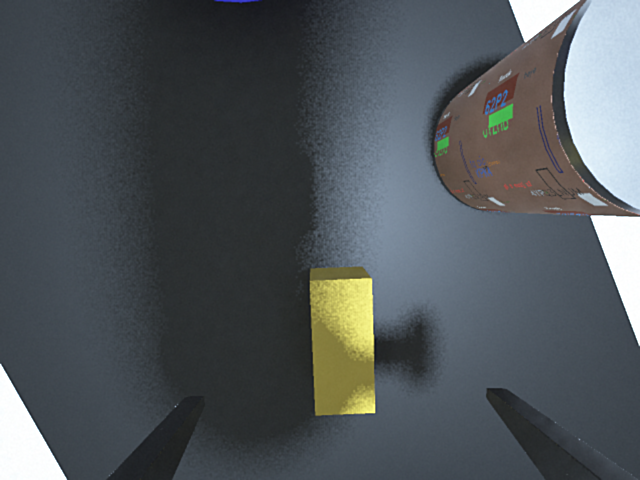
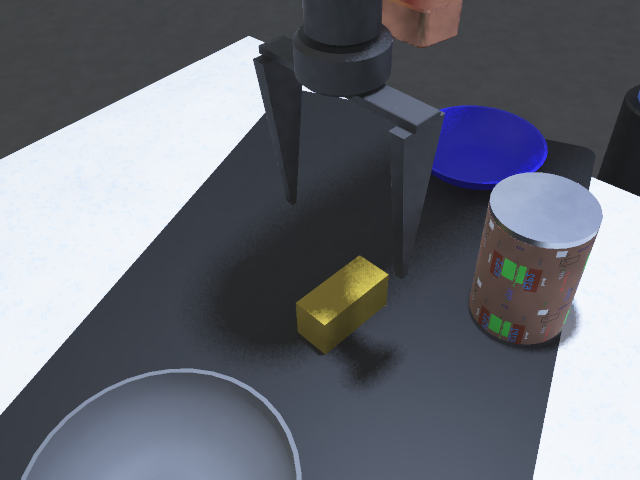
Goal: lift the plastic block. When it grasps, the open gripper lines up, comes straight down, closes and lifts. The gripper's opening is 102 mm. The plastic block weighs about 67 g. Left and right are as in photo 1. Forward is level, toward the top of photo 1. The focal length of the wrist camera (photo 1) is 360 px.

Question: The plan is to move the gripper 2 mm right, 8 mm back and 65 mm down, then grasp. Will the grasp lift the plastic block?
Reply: Yes.
